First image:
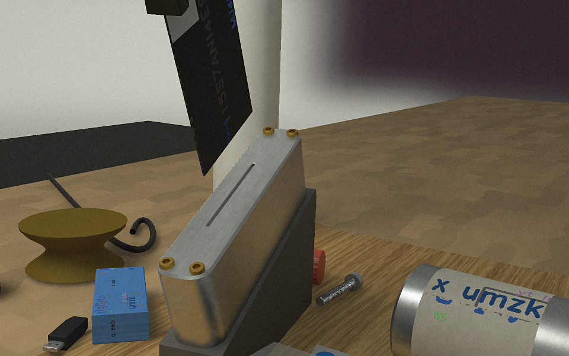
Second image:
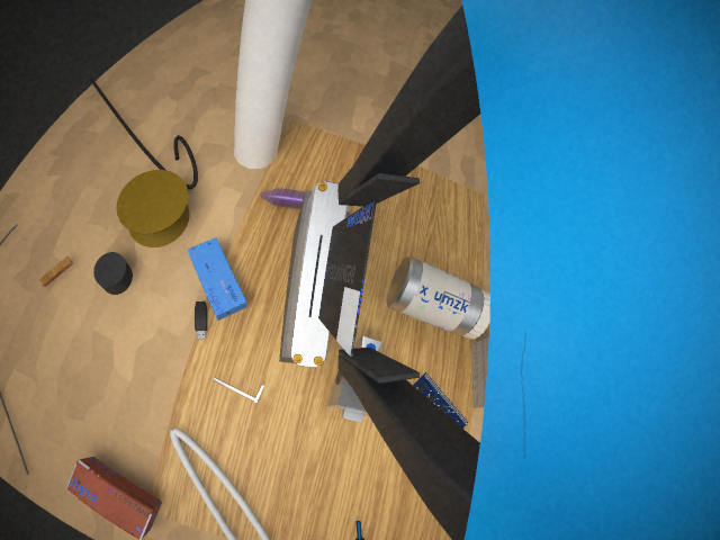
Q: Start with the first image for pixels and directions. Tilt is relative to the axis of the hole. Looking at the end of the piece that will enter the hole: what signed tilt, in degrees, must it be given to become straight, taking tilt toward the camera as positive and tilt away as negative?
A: 3°

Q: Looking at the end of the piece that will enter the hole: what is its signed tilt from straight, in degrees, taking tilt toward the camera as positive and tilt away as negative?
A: -3°

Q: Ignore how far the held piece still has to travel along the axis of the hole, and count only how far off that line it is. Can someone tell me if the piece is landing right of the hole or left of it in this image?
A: It's landing right of it.

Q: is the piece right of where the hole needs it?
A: yes

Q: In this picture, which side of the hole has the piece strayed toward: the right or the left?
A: It has strayed toward the right.

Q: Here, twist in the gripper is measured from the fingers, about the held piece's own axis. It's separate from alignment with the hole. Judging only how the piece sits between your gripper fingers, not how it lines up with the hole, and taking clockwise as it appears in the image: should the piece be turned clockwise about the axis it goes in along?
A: No

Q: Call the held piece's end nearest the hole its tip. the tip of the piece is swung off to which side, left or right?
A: right
